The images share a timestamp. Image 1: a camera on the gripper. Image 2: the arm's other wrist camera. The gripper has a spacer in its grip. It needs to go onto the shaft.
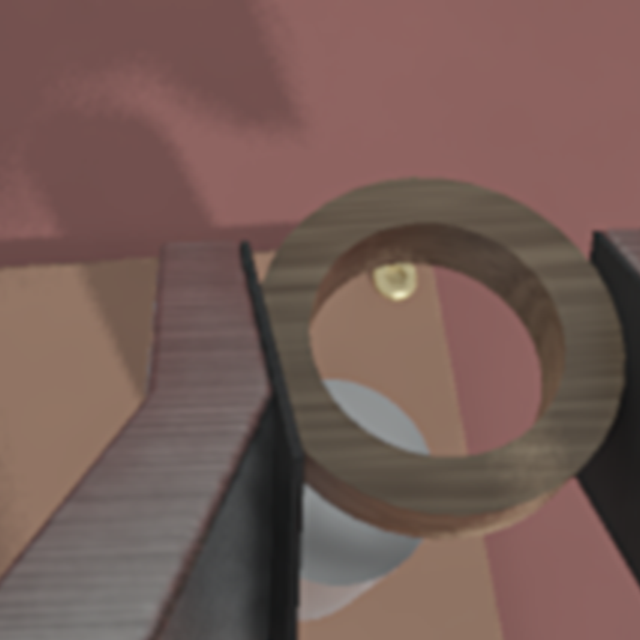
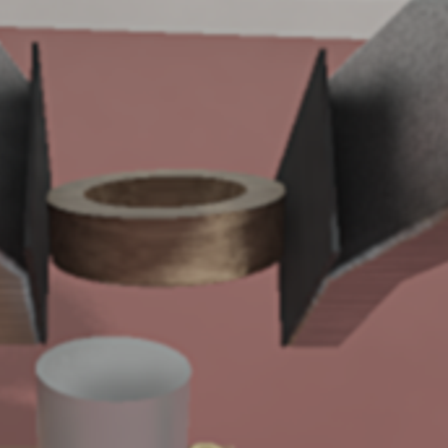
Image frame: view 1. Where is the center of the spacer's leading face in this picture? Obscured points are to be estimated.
[421, 369]
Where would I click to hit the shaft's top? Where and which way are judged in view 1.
[332, 478]
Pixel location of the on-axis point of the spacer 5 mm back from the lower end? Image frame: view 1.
[430, 348]
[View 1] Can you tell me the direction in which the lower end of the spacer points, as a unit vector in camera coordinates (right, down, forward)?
[0.06, 0.49, 0.87]
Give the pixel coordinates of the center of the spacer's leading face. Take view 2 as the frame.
[166, 254]
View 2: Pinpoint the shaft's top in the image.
[113, 367]
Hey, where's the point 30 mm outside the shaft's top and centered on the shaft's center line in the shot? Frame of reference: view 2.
[118, 126]
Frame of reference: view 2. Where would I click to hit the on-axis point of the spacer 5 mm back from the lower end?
[165, 215]
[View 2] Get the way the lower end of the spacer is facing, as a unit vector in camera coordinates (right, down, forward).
[0.03, 0.94, 0.33]
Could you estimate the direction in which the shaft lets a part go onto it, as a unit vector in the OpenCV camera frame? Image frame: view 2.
[-0.03, 0.92, 0.40]
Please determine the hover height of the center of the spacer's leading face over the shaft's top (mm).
12.6 mm
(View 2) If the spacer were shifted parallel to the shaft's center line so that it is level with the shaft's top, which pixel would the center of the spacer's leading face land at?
[162, 346]
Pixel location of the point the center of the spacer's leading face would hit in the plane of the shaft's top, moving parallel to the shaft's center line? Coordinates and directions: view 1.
[392, 407]
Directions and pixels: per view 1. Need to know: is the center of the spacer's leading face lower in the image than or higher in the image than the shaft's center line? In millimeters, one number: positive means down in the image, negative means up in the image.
-6.8
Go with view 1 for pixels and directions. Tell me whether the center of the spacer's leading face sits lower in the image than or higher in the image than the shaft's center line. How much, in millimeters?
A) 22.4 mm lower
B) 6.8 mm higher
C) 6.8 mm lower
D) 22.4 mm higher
B
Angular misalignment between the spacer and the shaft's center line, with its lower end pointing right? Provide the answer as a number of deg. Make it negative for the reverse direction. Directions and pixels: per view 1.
3
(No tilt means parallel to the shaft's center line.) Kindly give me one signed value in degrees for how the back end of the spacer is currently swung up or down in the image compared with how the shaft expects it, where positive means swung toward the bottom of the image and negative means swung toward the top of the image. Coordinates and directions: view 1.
-4°
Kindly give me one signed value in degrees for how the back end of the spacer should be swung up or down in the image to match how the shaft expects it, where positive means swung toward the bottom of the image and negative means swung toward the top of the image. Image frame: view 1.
+4°
